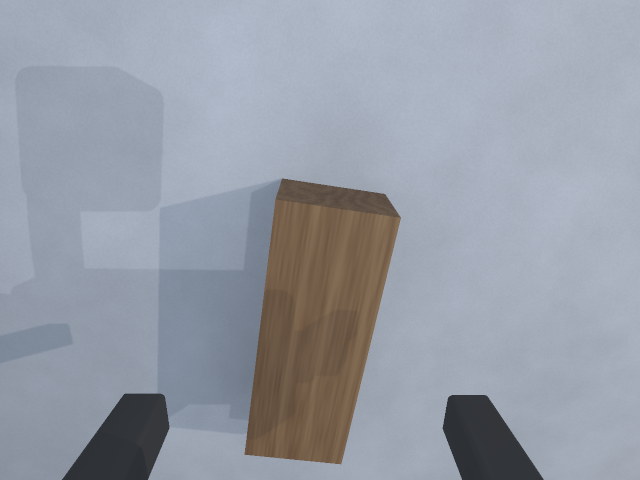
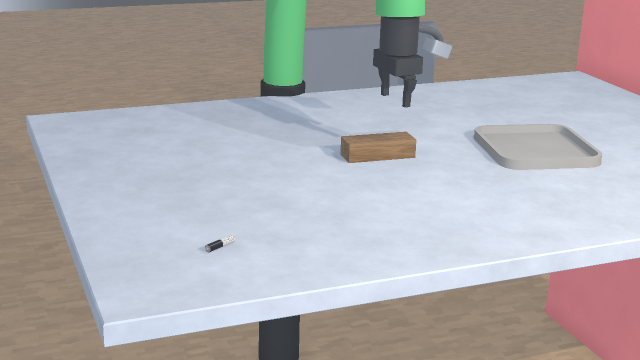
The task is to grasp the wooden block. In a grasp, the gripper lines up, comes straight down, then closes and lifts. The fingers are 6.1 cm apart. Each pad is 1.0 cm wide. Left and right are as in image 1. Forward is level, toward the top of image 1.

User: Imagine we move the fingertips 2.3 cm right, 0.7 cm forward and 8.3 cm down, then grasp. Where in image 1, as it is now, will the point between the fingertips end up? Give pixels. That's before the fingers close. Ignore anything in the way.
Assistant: (366, 241)

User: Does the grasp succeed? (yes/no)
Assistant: no

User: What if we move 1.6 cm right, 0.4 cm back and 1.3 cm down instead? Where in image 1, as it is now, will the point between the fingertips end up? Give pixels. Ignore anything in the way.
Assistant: (370, 386)

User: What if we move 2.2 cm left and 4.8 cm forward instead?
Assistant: (181, 204)
